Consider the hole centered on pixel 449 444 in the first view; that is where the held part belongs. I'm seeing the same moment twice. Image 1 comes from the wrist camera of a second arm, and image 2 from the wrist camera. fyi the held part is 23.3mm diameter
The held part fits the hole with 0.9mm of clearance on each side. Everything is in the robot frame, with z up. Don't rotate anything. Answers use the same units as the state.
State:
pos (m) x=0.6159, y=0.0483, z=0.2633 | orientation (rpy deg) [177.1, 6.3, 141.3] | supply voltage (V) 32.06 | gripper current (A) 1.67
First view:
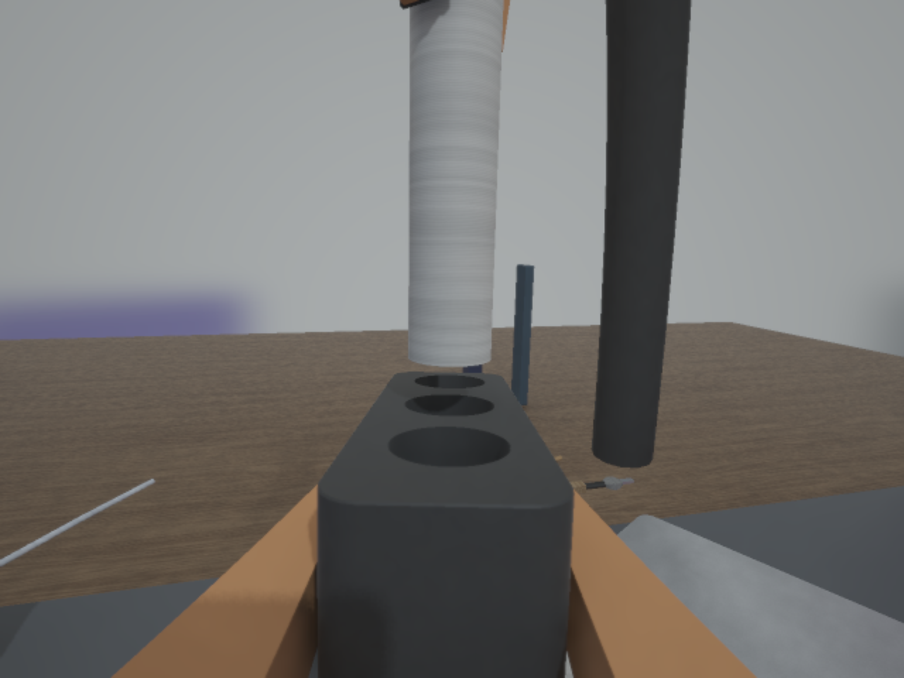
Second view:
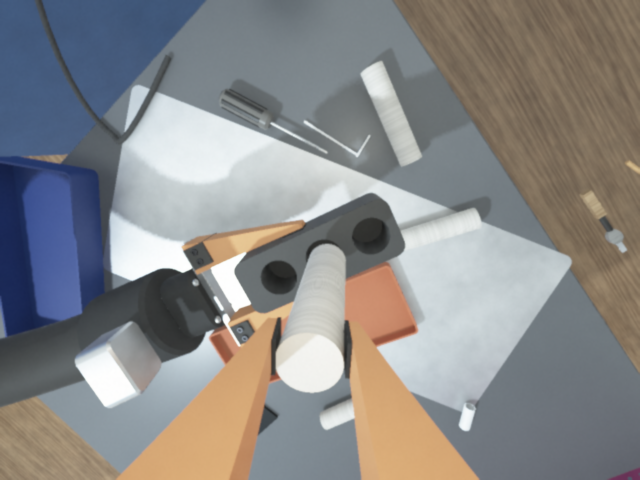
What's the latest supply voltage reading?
32.06 V

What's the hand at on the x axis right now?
0.6159
